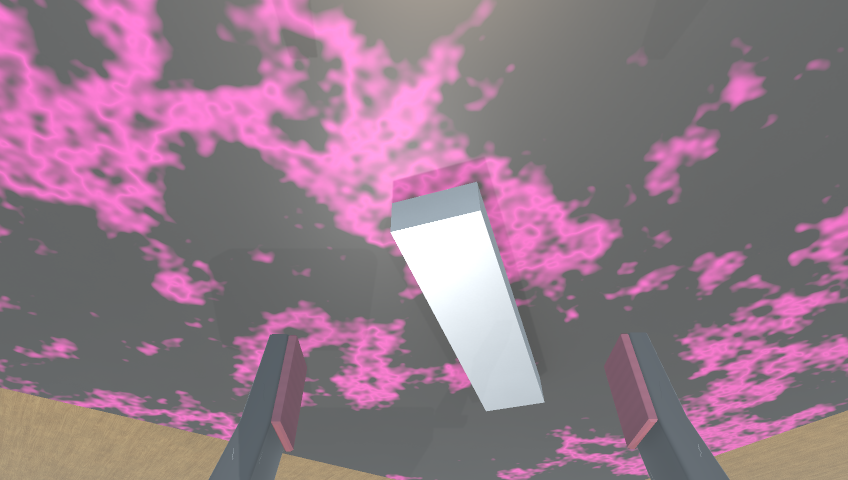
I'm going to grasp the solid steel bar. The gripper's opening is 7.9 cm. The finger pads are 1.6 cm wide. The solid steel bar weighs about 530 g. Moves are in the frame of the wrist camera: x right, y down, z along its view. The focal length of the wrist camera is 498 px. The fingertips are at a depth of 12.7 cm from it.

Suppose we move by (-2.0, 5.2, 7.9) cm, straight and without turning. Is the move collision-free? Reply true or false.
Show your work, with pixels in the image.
Path of the gripper's tip: (457, 350) to (396, 433)
Height above the table: 6.7 cm to 4.9 cm
Nothing is in the way.
Answer: true

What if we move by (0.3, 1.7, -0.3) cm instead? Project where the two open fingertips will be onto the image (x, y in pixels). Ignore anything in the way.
(313, 421) and (628, 419)

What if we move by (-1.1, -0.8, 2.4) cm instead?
(284, 307) and (545, 306)

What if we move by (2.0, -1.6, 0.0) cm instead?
(379, 290) and (687, 289)

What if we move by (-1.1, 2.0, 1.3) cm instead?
(273, 411) and (554, 410)

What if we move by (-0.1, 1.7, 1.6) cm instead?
(314, 398) and (588, 396)

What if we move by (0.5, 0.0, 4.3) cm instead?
(347, 323) and (577, 322)

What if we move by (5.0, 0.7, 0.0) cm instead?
(497, 378) and (804, 376)
